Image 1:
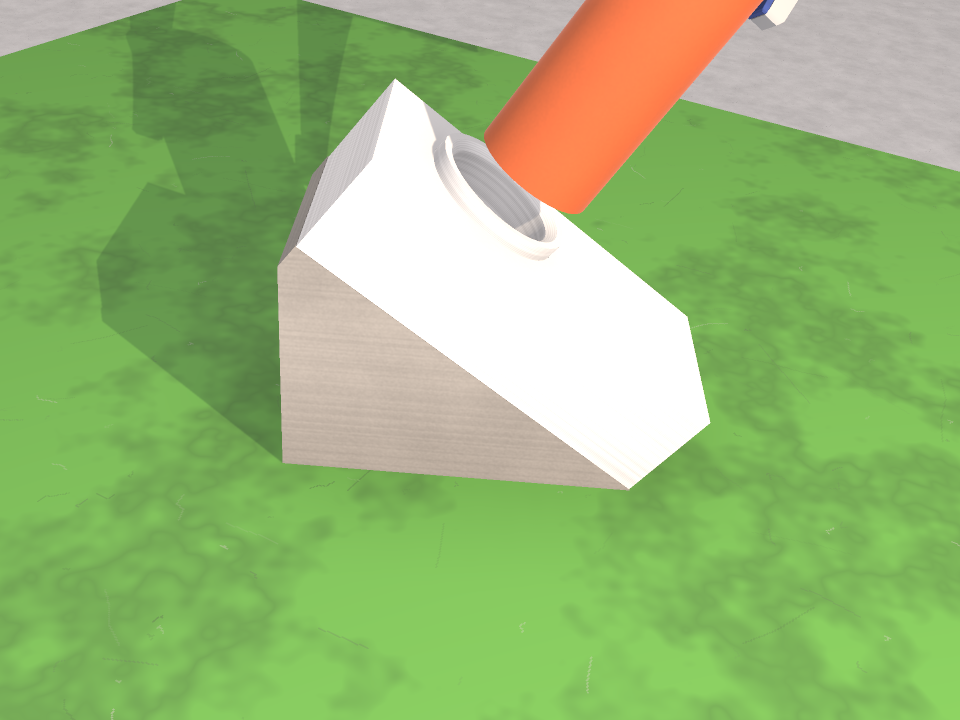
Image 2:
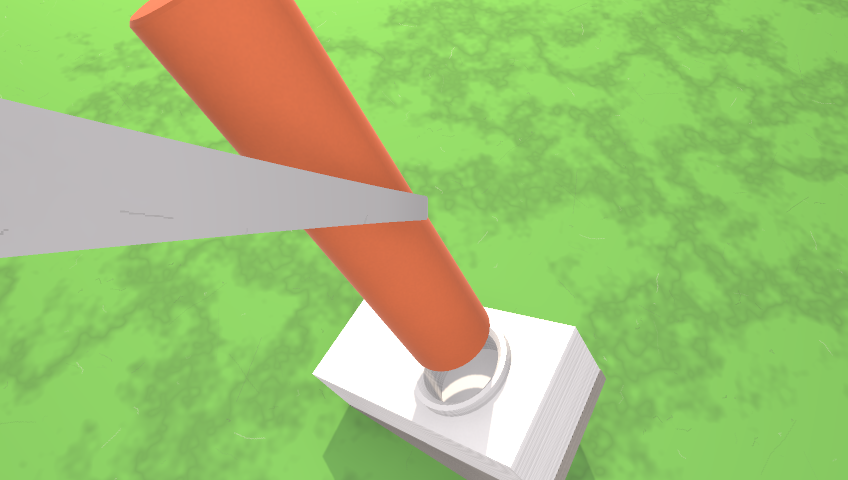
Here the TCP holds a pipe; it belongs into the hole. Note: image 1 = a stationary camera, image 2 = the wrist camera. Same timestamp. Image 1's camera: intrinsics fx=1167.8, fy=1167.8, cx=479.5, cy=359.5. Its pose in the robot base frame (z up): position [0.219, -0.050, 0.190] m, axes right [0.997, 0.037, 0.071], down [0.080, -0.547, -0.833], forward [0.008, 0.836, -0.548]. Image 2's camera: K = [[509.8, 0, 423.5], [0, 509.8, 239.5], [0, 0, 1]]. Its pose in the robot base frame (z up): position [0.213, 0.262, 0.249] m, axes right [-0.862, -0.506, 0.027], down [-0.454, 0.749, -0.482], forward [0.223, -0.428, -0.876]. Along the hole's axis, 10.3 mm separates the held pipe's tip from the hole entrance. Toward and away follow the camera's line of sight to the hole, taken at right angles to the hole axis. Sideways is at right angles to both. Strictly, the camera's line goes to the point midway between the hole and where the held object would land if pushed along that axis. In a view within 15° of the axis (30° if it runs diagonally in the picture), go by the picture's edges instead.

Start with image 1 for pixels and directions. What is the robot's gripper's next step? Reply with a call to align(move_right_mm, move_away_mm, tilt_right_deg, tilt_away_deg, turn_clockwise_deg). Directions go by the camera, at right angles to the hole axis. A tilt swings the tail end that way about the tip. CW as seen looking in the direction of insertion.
align(-1.8, 4.7, 5, 2, 0)

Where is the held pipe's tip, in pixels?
(535,170)

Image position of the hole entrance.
(505,190)

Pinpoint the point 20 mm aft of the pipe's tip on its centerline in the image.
(588,104)

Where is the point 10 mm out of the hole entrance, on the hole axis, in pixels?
(532,161)

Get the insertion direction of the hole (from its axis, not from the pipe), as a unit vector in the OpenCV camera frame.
[-0.65, 0.62, 0.44]

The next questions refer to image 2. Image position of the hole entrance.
(457,360)

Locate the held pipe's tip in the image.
(449,333)

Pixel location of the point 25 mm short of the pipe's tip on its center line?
(419,291)

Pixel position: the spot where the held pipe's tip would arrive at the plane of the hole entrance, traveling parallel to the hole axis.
(462,348)

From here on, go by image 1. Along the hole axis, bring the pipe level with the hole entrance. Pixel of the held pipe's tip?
(506,199)
